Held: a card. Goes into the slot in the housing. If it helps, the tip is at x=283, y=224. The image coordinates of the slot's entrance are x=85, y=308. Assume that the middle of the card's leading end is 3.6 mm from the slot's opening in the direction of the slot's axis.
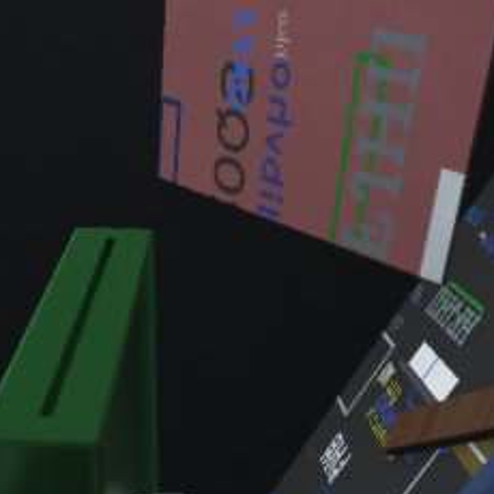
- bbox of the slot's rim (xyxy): [40, 240, 115, 411]
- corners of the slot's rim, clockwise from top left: x=106, y=240, x=115, y=240, x=53, y=411, x=40, y=411
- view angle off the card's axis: 76.6°
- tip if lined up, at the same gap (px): x=83, y=276
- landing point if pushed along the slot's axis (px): x=281, y=252
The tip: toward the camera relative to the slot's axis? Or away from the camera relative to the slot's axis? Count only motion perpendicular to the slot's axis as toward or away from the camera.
away
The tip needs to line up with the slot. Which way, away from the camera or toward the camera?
toward
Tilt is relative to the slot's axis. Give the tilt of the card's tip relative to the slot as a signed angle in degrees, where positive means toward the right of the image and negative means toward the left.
-3.7°
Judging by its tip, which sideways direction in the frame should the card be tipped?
Right
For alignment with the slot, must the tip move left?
yes
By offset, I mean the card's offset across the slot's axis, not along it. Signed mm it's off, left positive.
-24.0 mm
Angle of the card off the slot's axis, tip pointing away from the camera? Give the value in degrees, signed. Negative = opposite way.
-1.6
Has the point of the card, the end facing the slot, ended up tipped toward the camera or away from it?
Toward the camera
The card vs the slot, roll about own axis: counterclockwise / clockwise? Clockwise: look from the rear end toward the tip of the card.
counterclockwise
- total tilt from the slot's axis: 4.0°
